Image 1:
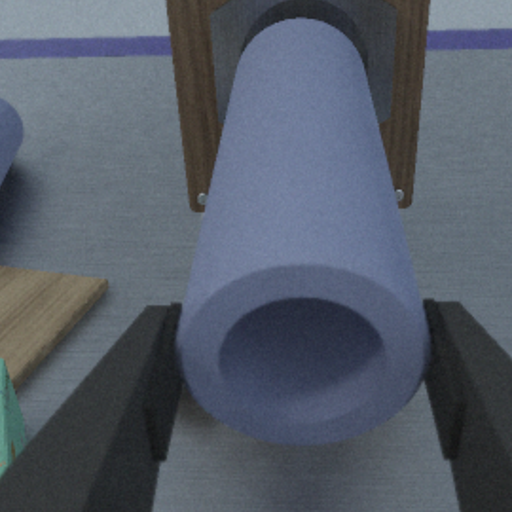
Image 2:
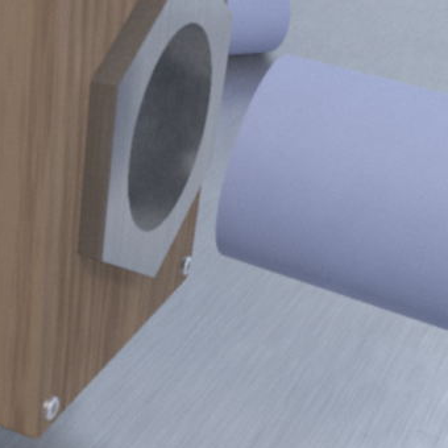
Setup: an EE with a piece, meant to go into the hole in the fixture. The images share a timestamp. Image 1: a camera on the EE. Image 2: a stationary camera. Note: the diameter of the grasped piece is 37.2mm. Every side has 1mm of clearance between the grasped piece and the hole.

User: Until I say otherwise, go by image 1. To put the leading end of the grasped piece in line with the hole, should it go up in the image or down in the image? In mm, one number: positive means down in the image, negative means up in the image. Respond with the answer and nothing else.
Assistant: -1.1
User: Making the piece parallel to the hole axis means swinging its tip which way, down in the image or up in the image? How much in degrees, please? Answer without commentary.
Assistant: down, 3°
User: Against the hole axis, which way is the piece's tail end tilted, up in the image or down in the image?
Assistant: down
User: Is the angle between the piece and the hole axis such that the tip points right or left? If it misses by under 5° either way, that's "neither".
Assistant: neither
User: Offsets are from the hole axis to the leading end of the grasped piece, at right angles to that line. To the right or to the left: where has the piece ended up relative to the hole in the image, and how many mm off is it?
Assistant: To the left, 1.1 mm
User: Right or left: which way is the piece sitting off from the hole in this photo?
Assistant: left
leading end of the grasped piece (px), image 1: [300, 87]
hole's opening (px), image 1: [303, 68]
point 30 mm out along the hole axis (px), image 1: [304, 97]
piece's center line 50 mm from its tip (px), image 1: [300, 164]
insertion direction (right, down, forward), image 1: [0.02, -0.57, 0.82]
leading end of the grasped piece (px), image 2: [256, 157]
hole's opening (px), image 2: [172, 130]
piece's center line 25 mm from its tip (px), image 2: [395, 197]
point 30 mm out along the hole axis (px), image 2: [330, 166]
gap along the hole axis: 17.0 mm
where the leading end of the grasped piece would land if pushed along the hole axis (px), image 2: [169, 137]
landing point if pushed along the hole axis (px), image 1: [299, 71]
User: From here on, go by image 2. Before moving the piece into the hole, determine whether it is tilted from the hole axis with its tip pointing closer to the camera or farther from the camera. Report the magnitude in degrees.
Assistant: closer, 1°
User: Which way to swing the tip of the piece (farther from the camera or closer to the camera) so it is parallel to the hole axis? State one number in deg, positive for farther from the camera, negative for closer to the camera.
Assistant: 1
